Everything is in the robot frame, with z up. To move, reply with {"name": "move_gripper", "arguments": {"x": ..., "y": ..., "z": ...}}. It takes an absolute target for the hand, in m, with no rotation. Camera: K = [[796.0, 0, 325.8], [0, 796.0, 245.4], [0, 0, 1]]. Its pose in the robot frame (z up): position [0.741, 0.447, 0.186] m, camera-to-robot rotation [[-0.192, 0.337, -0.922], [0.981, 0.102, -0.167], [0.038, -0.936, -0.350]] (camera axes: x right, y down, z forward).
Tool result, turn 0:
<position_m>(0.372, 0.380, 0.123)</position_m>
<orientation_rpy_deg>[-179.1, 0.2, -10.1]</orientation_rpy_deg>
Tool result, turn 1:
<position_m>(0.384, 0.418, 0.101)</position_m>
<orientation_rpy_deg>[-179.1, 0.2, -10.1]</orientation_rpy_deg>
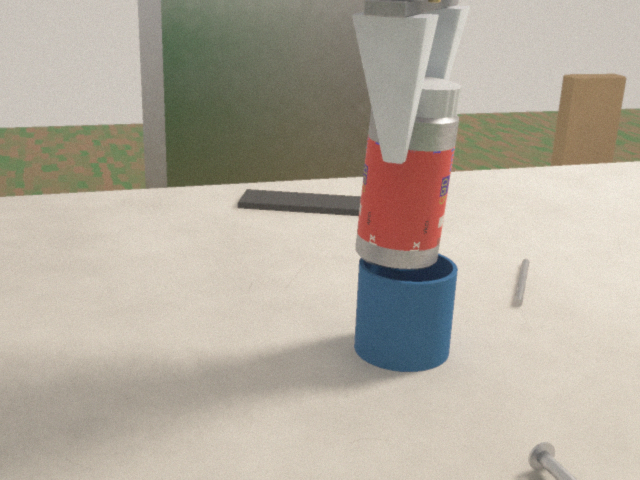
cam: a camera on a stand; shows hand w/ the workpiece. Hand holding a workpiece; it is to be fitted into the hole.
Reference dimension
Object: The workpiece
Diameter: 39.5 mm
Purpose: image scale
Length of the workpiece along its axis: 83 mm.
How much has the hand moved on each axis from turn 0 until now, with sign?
(0.012, 0.038, -0.022)

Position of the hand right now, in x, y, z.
(0.384, 0.418, 0.101)

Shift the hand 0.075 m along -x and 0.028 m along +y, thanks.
{"name": "move_gripper", "arguments": {"x": 0.309, "y": 0.446, "z": 0.101}}
